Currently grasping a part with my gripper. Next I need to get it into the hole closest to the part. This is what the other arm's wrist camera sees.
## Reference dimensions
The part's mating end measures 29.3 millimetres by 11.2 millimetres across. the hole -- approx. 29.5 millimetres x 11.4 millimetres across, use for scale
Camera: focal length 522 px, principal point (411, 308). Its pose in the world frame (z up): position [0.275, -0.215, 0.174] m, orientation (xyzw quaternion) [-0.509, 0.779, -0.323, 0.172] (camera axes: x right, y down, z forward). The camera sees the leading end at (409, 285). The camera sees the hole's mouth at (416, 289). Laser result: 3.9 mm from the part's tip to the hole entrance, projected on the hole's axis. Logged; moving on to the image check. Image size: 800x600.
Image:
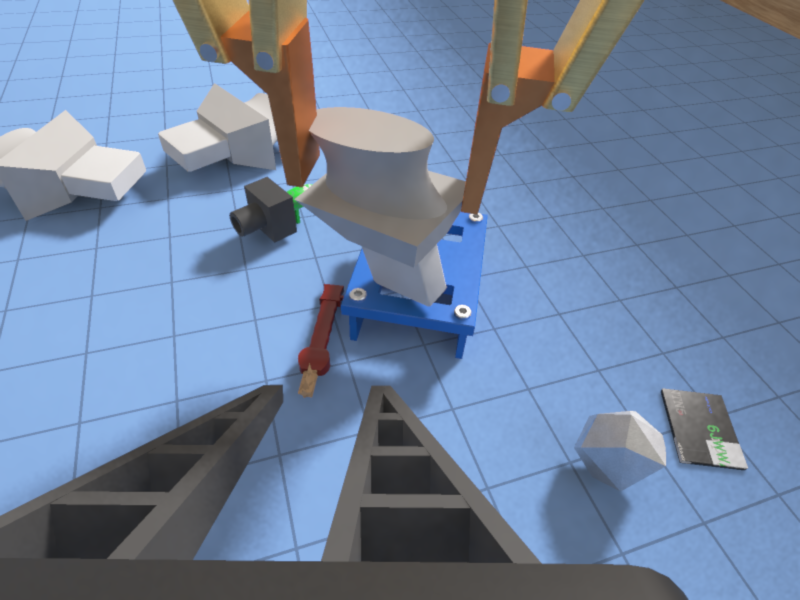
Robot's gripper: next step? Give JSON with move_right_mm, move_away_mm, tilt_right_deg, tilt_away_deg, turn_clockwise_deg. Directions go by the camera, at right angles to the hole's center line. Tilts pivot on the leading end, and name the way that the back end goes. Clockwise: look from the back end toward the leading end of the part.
{"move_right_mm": 2.9, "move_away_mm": 2.1, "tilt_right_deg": 15, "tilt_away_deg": 2, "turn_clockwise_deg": -29}
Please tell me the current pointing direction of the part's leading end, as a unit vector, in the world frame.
[-0.09, -0.24, -0.97]
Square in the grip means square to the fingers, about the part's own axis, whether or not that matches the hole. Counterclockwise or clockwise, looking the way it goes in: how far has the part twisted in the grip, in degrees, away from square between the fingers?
clockwise, 29 degrees
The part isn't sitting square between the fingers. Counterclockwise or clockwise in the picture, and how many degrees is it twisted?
Clockwise, 29°
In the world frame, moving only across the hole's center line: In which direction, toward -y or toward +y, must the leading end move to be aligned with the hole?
-y
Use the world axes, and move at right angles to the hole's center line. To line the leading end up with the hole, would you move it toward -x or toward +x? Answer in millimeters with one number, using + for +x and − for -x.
0.4
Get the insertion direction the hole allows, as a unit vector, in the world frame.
[0.00, 0.00, -1.00]
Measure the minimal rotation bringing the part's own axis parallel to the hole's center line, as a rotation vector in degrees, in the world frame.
[14, -5, 0]
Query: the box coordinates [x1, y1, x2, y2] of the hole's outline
[377, 274, 454, 305]
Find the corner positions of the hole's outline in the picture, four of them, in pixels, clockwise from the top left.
(383, 274), (454, 285), (451, 305), (377, 293)
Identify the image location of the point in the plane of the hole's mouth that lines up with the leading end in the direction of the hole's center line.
(409, 292)
